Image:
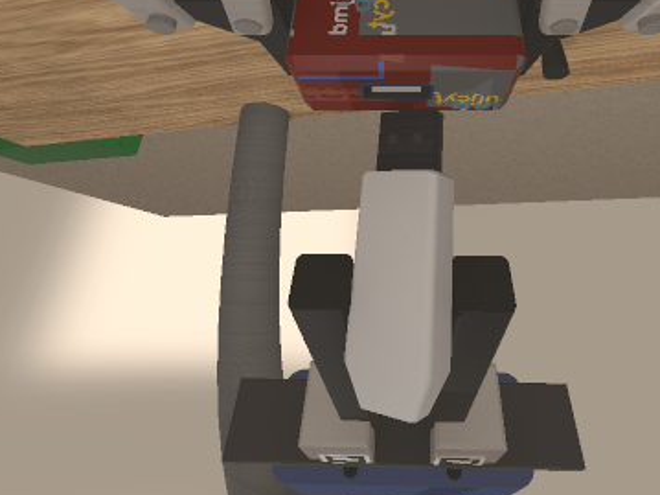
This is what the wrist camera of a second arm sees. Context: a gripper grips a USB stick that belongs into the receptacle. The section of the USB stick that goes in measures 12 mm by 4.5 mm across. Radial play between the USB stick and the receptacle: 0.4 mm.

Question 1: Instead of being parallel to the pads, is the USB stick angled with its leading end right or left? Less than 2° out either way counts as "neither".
right
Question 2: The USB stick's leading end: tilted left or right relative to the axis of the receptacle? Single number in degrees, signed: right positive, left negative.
4
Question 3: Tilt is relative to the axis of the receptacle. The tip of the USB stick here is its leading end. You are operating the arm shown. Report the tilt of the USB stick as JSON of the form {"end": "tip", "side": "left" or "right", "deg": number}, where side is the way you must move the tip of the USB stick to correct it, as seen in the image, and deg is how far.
{"end": "tip", "side": "left", "deg": 4}
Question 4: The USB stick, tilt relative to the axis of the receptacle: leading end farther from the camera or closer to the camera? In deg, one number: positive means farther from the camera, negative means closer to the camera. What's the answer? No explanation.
-8
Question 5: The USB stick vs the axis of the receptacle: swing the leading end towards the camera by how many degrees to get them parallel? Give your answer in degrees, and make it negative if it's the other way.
-8
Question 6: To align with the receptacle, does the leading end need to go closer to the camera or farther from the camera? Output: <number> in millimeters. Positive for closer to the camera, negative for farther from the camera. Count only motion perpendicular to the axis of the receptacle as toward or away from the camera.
3.5
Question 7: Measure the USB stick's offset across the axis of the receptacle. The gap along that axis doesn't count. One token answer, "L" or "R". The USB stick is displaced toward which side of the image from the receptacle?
R
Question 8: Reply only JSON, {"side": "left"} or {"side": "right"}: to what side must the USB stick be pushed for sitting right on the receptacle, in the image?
{"side": "left"}
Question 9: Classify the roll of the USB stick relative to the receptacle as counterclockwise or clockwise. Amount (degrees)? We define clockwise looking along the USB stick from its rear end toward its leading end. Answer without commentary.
28° counterclockwise
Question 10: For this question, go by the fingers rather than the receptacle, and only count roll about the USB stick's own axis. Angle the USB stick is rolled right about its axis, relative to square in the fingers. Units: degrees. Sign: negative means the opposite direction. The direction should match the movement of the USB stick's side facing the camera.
-28
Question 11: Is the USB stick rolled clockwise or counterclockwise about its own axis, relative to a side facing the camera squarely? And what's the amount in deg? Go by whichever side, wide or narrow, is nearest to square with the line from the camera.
29° counterclockwise
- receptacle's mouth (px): (396, 92)
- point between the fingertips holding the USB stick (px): (401, 281)
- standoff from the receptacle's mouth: 2.8 mm
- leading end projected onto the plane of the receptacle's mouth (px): (411, 100)
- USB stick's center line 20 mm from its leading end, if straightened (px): (412, 218)
